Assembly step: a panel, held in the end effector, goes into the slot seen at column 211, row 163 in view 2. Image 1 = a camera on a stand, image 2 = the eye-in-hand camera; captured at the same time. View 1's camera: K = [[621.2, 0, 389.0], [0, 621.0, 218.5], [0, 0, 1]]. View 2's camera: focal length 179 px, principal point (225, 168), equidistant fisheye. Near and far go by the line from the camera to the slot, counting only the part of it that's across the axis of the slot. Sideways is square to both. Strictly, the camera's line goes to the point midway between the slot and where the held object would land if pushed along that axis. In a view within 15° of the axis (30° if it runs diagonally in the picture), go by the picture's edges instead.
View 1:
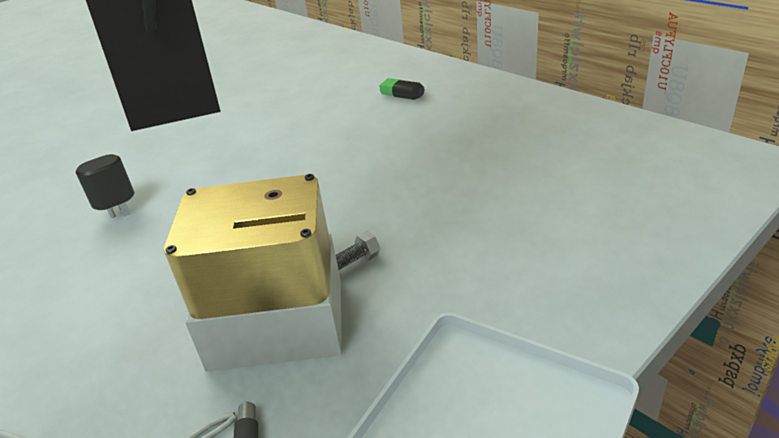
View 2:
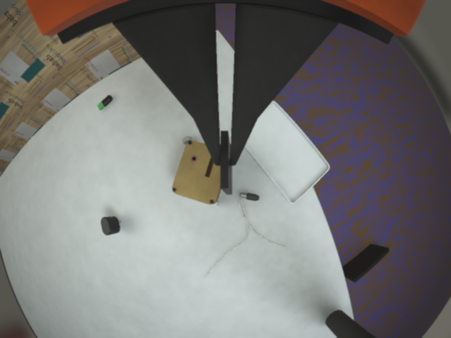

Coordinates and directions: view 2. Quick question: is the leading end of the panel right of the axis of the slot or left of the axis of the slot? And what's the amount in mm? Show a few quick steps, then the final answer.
Leading end at (229, 174), slot at (211, 163)
Gap along the axis ≈ 85.8 mm
Pushed straight in, it lands at (228, 183)
Its miss has a component of 17.9 px right
Scale that way ≈ 0.67 px/mm
Offset = 17.9 / 0.67 = 26.7 mm
Answer: right, 26.7 mm
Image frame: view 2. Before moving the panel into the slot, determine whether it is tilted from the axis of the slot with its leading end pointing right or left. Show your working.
Leading end at (229, 174)
50 mm back along its center line: (225, 161)
If it were straight, that would be at (230, 163)
The difference has a component of 4.9 px left
At about 1.39 px/mm, that's 4.9 / 1.39 = 3.5 mm
Its tail end leans asin(3.5 / 50) = 4° that way, so its leading end points right
Answer: right
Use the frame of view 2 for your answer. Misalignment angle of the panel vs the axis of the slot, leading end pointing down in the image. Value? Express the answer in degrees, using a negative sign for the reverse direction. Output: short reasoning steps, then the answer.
Leading end at (229, 174)
50 mm back along its center line: (225, 161)
If it were straight, that would be at (230, 163)
The difference has a component of 1.7 px up in the image
At about 1.35 px/mm, that's 1.7 / 1.35 = 1.3 mm
Its tail end leans asin(1.3 / 50) = 1° that way, so its leading end points down in the image
Answer: 1
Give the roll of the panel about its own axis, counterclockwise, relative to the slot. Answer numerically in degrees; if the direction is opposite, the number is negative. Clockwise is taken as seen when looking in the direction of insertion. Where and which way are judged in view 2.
16
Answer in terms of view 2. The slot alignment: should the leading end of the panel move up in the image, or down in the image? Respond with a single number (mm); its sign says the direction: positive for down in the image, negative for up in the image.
-30.2
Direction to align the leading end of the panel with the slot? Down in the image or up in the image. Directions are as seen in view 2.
up
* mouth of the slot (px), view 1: (269, 220)
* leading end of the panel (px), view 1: (176, 119)
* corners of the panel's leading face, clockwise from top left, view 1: (131, 127), (219, 108), (221, 112), (131, 131)
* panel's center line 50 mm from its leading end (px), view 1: (142, 8)
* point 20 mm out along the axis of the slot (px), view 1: (261, 192)
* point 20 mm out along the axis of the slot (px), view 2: (209, 160)
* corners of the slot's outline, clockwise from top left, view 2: (213, 150), (217, 151), (209, 177), (204, 176)
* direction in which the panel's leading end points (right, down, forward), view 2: [0.08, 0.21, 0.97]
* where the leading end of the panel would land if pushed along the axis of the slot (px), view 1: (224, 262)
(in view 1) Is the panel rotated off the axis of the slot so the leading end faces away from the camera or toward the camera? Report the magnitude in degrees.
toward, 4°
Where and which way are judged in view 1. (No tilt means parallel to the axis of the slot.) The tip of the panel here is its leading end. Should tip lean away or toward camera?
away
